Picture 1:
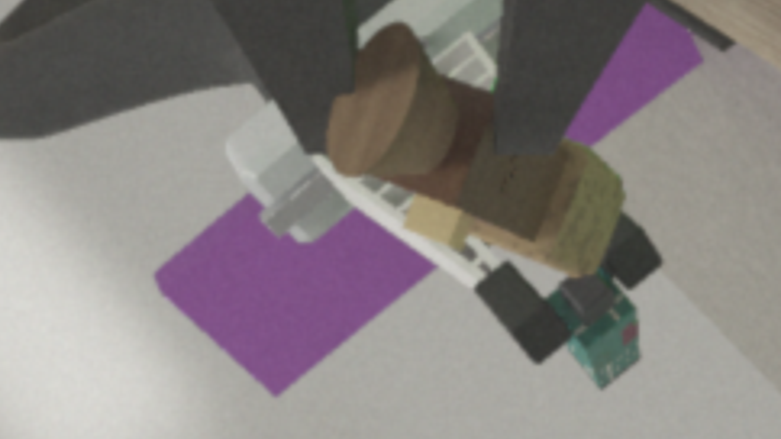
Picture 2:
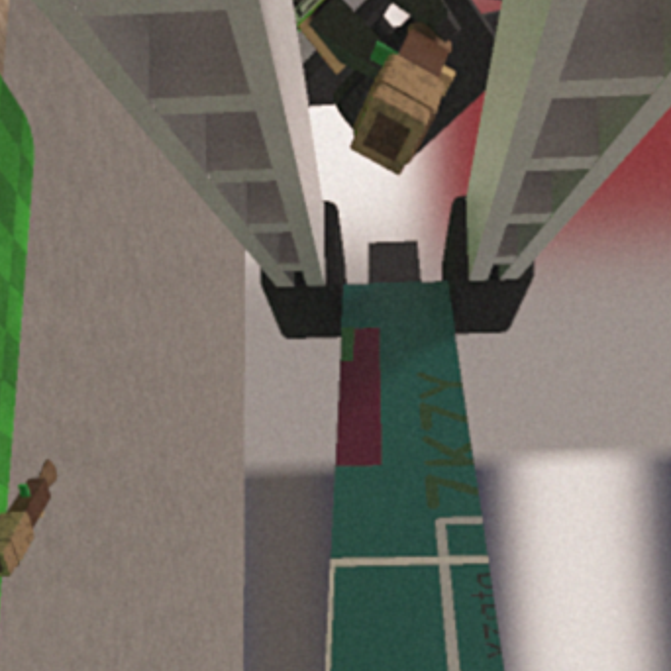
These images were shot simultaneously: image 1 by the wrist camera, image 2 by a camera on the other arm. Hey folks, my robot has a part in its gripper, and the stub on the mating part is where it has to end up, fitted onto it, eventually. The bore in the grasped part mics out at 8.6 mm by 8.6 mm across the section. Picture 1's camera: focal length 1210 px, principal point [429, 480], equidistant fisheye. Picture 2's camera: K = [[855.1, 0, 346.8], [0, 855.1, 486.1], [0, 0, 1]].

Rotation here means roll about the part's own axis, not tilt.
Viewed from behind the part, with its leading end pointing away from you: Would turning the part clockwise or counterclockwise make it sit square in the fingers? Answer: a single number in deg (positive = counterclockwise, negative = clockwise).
23
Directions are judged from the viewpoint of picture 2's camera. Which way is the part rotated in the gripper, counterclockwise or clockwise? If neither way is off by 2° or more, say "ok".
Counterclockwise
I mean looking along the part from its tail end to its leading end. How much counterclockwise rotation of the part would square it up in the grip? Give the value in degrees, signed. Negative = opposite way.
23
